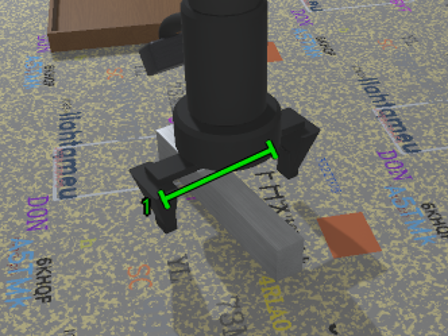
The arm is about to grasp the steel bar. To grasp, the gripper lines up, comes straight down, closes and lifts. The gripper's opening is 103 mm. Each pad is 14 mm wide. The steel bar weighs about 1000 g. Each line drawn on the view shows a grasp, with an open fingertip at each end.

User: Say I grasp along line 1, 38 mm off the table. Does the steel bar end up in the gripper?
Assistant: No.
